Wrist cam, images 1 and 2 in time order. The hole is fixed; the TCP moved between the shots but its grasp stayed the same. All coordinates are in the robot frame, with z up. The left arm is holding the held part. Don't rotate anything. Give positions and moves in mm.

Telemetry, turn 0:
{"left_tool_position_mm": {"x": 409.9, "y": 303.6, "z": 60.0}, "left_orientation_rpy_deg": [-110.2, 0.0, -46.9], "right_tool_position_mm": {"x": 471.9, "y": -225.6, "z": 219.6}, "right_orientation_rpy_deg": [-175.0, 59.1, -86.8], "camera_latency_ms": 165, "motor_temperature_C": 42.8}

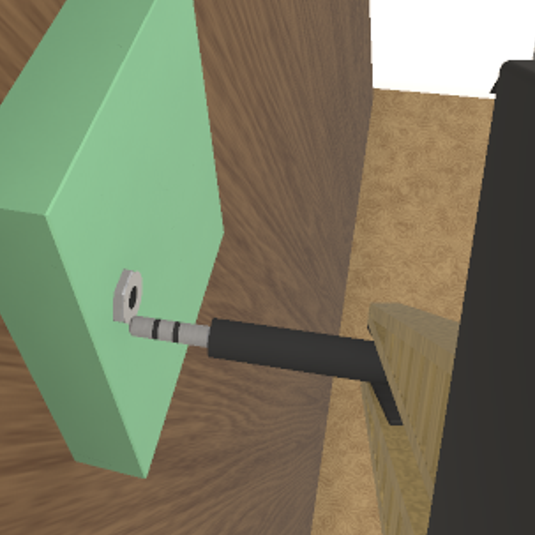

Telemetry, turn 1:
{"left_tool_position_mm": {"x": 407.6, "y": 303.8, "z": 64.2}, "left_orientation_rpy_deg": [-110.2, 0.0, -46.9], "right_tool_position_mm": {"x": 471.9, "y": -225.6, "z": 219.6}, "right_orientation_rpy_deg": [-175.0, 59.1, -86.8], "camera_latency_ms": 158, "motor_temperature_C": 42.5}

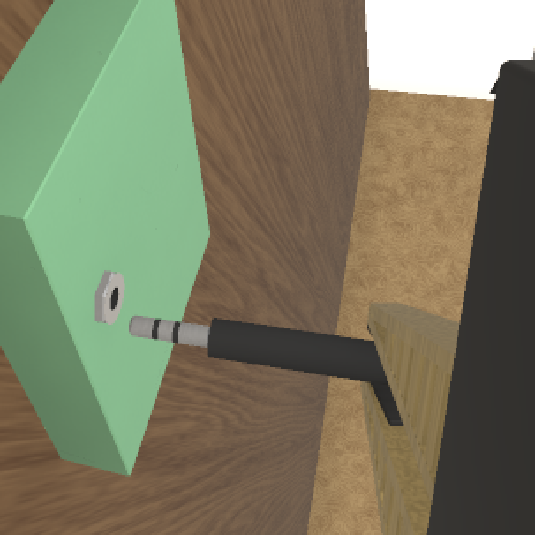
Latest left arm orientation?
[-110.2, 0.0, -46.9]

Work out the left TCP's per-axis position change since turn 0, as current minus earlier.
{"x": -2.3, "y": 0.2, "z": 4.2}

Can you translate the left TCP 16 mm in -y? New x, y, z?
{"x": 407.6, "y": 287.8, "z": 64.2}
